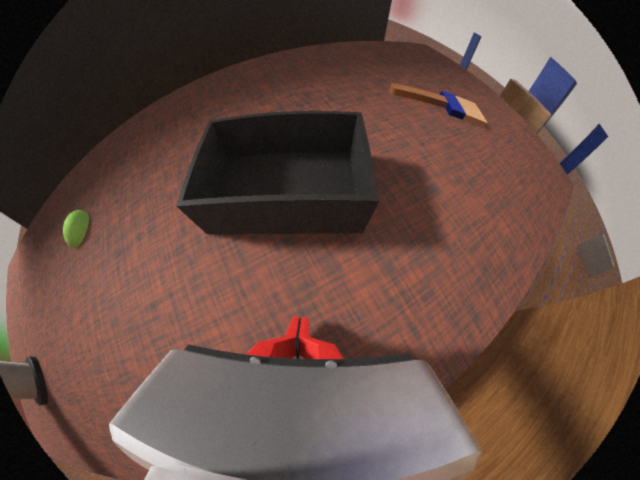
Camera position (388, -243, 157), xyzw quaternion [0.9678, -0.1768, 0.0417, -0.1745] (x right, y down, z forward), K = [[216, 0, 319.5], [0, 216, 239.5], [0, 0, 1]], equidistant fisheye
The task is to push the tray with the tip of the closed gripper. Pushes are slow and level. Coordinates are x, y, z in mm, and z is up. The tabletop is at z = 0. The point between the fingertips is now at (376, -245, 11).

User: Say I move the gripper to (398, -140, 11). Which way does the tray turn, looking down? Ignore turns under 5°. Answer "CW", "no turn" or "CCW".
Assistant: no turn
